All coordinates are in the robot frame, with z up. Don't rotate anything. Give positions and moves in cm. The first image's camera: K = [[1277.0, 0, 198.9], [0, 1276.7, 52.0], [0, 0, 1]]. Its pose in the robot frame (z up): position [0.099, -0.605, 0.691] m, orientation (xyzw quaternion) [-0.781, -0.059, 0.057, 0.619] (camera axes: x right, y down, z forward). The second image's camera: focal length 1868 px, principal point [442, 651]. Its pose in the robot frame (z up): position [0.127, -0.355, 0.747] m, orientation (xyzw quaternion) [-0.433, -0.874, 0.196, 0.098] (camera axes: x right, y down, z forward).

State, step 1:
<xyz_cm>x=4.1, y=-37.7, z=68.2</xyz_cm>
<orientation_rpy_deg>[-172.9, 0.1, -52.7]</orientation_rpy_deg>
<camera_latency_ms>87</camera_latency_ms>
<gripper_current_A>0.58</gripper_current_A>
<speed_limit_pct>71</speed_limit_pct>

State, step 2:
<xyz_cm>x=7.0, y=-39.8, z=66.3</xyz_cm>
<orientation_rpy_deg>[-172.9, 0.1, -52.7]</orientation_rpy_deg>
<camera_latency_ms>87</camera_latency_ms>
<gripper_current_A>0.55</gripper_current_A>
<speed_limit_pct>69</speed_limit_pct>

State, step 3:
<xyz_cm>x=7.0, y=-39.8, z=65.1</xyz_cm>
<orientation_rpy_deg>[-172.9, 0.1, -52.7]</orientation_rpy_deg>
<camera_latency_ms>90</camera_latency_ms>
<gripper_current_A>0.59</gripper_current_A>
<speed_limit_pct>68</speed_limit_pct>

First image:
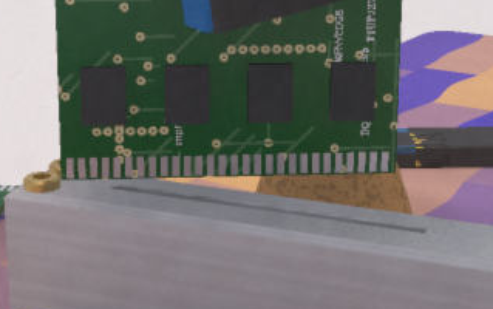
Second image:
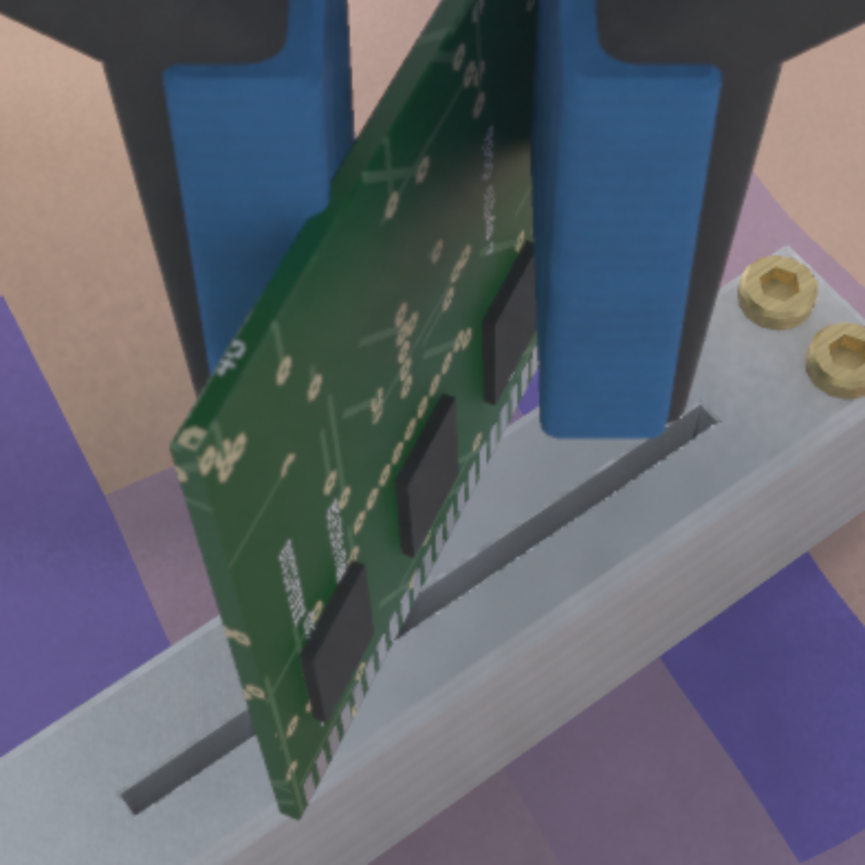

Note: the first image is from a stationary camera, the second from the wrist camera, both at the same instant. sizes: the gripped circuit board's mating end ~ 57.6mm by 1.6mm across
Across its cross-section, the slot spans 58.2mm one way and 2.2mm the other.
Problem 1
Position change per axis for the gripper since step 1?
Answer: x=2.9, y=-2.1, z=-3.1
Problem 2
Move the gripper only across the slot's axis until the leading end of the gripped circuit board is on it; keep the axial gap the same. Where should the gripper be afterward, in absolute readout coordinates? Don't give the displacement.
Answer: x=7.5, y=-39.6, z=65.1
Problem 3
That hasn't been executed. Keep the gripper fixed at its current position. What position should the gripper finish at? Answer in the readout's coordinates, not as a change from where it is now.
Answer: x=7.0, y=-39.8, z=65.1
